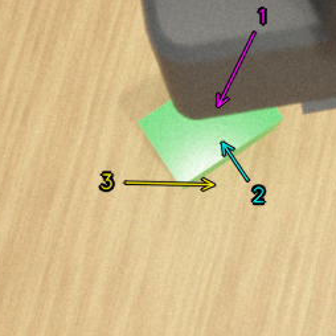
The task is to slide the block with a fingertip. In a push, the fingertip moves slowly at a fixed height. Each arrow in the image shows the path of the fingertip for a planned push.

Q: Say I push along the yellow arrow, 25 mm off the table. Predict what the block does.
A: It slides, and turns counterclockwise by about 35° (seen from above).

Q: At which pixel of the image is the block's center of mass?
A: (210, 125)

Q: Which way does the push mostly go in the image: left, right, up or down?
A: right

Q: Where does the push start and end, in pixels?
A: From (125, 182) to (213, 184)
